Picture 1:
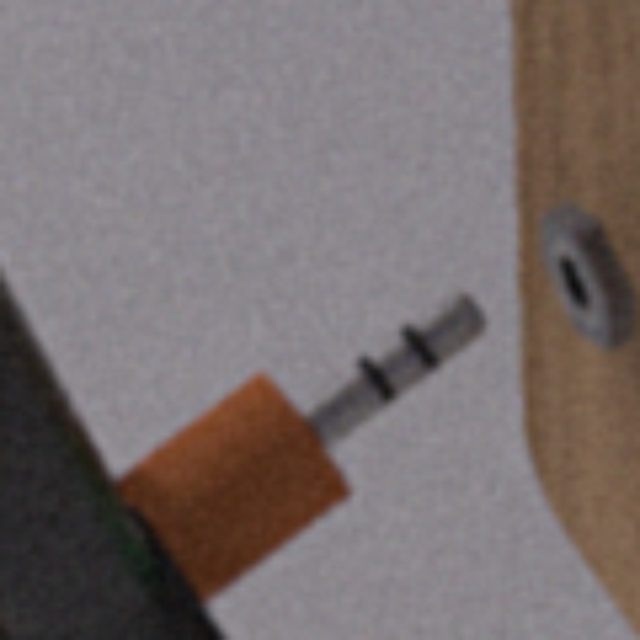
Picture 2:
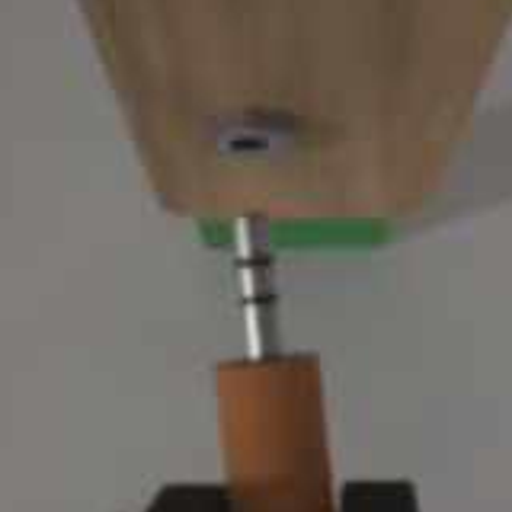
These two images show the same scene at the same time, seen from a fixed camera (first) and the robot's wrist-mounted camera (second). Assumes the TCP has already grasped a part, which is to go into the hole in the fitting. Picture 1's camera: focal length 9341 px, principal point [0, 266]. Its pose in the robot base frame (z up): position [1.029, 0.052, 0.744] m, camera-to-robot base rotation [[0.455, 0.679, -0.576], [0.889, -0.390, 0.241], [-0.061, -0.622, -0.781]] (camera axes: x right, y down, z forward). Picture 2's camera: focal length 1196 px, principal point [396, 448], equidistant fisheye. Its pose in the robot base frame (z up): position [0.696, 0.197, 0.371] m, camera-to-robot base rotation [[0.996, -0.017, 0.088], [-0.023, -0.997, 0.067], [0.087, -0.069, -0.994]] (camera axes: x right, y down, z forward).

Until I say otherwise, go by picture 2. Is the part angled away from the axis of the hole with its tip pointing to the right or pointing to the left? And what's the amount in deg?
6 degrees left

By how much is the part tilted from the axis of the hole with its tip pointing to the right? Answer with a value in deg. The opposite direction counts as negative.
-6

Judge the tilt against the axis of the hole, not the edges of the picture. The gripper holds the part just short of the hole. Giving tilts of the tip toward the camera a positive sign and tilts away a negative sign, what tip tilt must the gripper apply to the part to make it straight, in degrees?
-14°

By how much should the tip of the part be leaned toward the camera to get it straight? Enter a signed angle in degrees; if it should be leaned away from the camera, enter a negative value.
-14°

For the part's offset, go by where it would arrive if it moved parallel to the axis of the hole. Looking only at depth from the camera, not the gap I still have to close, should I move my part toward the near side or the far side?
Toward the far side.

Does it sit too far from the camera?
No.
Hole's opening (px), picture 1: [574, 283]
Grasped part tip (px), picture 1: [475, 306]
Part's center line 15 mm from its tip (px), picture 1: [293, 442]
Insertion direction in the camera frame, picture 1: [0.89, -0.39, 0.24]
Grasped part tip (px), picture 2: [249, 211]
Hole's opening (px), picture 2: [249, 143]
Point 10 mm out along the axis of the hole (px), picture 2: [248, 243]
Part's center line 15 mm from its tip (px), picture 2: [266, 370]
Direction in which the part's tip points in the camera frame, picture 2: [-0.10, -0.98, -0.19]
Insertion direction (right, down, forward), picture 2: [-0.02, -1.00, 0.07]
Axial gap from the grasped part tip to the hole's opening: 7.5 mm
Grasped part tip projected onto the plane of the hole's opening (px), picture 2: [249, 135]
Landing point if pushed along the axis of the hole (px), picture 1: [575, 262]

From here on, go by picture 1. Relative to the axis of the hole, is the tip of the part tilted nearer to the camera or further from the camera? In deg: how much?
9 degrees nearer

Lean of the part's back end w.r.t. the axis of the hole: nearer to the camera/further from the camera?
Further

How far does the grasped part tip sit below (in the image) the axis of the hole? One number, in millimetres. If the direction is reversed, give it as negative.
-1.2

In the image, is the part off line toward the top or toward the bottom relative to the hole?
Toward the top
